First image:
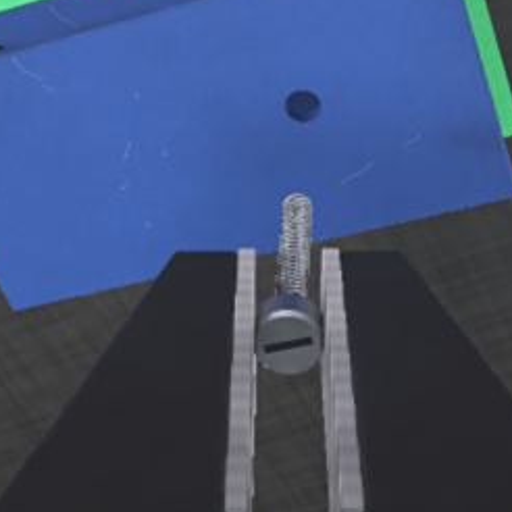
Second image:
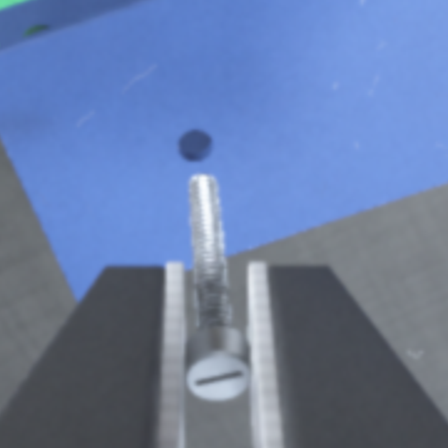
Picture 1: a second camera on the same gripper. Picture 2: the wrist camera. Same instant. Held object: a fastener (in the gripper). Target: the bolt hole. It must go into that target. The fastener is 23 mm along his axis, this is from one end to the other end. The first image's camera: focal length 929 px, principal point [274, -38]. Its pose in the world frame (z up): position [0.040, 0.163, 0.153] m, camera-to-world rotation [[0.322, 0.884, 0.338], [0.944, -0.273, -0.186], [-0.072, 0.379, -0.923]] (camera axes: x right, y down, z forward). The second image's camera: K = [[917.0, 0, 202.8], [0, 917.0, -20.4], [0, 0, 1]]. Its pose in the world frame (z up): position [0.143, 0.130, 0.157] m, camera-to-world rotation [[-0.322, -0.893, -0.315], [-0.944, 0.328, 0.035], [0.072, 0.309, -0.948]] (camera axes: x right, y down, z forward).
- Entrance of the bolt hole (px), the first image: [302, 106]
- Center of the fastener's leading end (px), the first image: [297, 206]
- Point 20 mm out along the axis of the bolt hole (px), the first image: [293, 215]
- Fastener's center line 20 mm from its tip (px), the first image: [289, 320]
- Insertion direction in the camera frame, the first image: [0.07, -0.38, 0.92]
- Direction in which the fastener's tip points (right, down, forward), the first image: [0.06, -0.21, 0.98]
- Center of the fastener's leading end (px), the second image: [202, 184]
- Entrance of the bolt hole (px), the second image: [195, 146]
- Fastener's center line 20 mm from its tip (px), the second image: [216, 345]
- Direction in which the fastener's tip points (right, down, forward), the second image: [-0.06, -0.47, 0.88]
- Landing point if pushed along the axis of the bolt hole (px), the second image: [194, 121]
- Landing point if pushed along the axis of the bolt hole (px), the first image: [303, 130]

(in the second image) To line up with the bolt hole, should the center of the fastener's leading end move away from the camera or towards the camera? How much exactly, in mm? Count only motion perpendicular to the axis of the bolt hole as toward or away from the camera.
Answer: Away, 3.2 mm

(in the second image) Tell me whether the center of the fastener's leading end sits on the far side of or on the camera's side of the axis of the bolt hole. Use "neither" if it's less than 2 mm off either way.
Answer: Camera's side

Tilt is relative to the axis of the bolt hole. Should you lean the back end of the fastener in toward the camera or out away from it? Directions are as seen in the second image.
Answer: toward

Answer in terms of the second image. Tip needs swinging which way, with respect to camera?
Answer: Away from the camera.

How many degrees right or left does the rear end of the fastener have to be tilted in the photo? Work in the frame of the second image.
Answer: 2° right.

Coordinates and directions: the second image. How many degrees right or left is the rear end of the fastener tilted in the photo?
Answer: 2° left.

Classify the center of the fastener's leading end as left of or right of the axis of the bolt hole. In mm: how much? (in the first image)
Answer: Right, 0.3 mm

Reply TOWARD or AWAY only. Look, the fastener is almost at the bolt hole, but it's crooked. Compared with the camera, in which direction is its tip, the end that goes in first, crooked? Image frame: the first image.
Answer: AWAY

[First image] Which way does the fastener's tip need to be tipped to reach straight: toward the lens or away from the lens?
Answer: Toward the lens, by 10°.

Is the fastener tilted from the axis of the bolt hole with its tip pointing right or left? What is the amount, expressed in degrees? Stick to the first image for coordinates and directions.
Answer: 0 degrees
